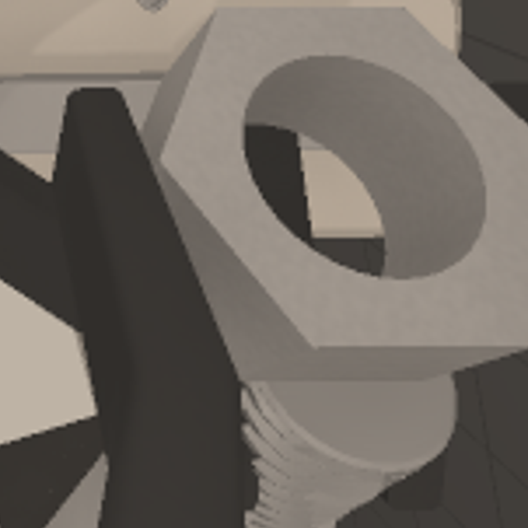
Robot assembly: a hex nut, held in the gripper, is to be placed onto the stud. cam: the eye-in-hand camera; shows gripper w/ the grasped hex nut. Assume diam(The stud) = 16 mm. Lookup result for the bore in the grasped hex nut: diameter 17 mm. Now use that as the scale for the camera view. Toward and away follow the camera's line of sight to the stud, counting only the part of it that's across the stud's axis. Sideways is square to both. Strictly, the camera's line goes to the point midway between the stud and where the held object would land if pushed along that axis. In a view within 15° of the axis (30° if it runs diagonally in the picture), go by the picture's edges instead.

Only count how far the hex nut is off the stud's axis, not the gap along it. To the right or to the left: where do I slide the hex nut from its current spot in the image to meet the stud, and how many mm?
To the right, 10.4 mm
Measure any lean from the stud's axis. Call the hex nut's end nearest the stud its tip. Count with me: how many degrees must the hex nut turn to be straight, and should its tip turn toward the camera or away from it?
4 degrees, toward the camera.
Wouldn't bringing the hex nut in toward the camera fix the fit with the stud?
Yes
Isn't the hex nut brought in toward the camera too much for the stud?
No
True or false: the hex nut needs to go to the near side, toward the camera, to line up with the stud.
True
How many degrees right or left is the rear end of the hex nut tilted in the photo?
8° right.
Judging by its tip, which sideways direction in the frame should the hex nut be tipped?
Right
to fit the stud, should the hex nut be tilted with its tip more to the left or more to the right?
right
